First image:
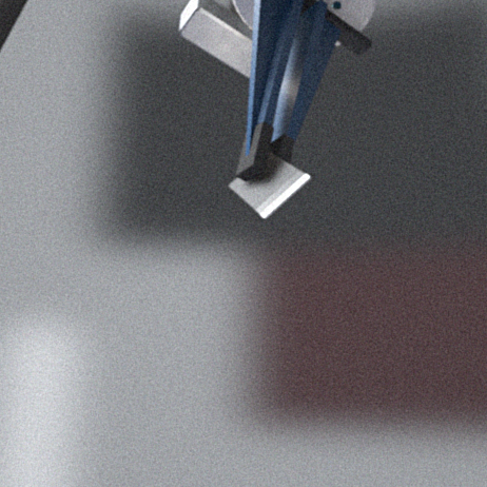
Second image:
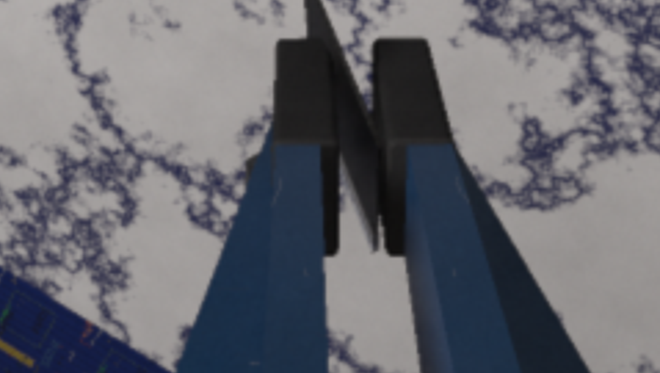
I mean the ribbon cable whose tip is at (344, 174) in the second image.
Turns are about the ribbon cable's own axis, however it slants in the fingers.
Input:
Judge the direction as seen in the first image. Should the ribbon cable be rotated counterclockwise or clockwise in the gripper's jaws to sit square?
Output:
Counterclockwise

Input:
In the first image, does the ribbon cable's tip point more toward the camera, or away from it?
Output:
Toward

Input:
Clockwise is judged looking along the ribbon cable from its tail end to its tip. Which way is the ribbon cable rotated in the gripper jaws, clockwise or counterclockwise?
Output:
Counterclockwise

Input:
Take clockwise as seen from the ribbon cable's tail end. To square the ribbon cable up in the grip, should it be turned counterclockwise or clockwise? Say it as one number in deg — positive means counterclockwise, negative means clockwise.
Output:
-20

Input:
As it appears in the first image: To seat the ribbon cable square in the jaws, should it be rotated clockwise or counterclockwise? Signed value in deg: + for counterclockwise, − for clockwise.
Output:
20
